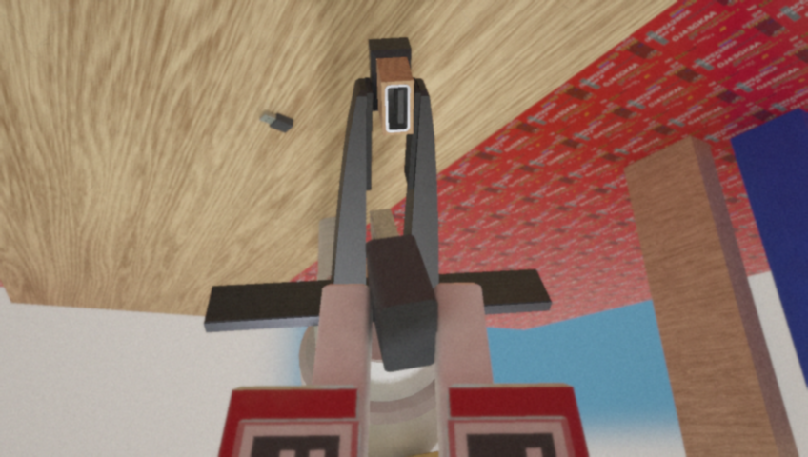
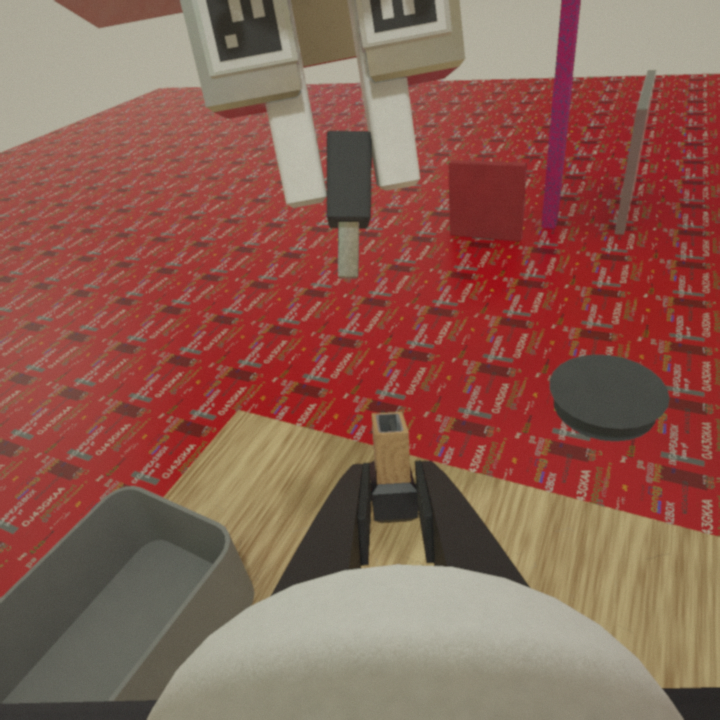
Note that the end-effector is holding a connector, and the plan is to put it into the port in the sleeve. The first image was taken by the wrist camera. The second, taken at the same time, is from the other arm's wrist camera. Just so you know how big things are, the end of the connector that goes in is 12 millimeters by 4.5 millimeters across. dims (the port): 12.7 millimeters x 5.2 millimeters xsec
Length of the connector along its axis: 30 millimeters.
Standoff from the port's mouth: 38 mm
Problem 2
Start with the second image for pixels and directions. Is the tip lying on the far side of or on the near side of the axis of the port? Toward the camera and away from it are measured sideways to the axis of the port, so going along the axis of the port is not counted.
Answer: Near side
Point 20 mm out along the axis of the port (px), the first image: (408, 154)
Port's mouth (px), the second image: (389, 422)
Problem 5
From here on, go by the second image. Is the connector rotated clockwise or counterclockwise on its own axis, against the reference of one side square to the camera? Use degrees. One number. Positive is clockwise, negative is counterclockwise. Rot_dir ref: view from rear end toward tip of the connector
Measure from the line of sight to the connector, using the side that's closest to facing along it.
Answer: 0
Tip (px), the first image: (381, 231)
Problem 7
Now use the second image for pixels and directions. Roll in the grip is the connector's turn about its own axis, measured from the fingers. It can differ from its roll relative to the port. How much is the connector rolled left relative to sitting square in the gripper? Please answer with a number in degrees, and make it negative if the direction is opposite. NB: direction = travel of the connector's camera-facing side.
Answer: -1
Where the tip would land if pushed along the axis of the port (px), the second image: (357, 434)
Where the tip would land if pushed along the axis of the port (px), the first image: (367, 133)
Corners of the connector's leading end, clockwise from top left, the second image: (337, 277), (358, 277), (357, 279), (338, 279)
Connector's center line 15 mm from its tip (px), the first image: (393, 278)
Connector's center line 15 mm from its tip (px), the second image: (348, 210)
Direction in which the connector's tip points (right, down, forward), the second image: [-0.01, 0.99, 0.11]
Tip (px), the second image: (348, 278)
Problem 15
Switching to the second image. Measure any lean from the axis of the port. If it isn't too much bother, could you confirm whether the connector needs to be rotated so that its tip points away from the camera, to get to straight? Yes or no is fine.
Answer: Yes
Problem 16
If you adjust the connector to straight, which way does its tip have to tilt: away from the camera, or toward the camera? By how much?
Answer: Away from the camera, 7 degrees
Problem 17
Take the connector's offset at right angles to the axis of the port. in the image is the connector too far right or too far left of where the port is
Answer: too far left
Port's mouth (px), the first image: (397, 109)
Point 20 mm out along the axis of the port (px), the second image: (385, 346)
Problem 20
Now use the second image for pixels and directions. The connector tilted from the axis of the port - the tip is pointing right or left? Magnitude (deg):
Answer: 4° left
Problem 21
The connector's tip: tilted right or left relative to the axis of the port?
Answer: Left
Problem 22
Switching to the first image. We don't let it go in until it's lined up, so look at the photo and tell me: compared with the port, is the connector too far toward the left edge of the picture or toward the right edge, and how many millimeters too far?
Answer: Toward the left edge, 9 mm
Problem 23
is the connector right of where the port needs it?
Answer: no
